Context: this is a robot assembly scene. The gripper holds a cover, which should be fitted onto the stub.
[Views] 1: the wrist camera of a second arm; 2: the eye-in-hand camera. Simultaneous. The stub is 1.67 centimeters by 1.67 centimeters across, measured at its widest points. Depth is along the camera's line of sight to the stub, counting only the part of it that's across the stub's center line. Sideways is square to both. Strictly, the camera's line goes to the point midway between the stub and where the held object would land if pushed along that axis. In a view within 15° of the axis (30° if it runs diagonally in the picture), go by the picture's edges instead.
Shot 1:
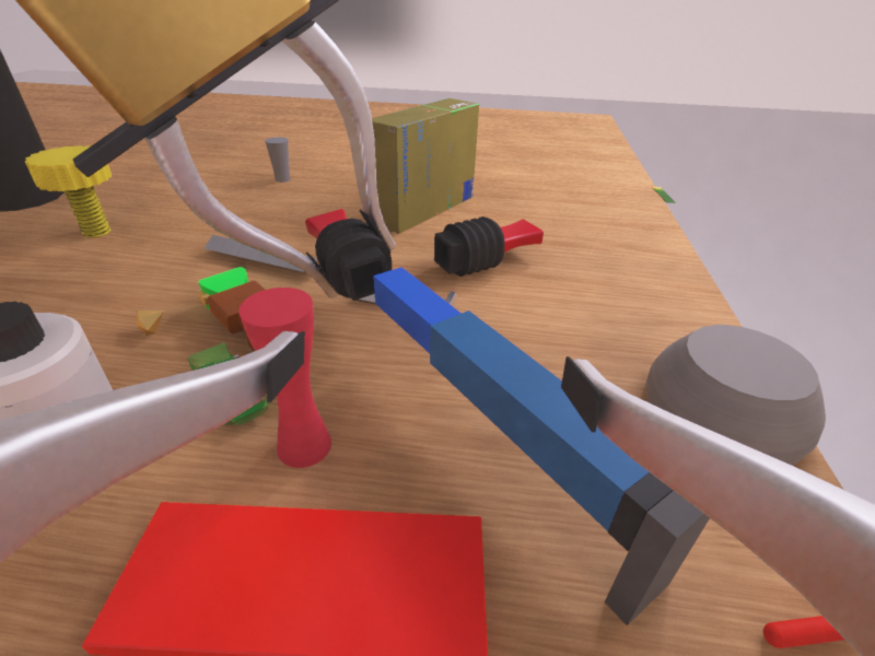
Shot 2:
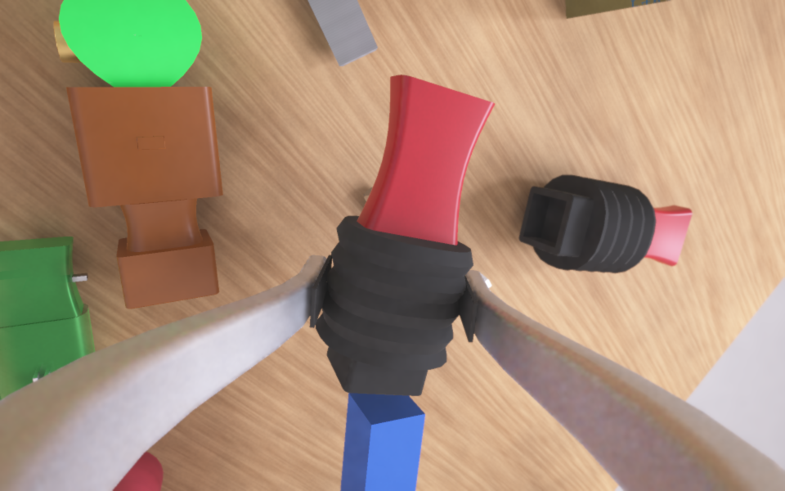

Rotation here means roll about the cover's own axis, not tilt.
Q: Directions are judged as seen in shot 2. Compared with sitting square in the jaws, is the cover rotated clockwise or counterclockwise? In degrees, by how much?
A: Counterclockwise, 20 deg
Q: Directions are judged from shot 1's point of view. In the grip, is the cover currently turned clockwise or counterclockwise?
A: Clockwise
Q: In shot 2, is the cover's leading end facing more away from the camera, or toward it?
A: Away
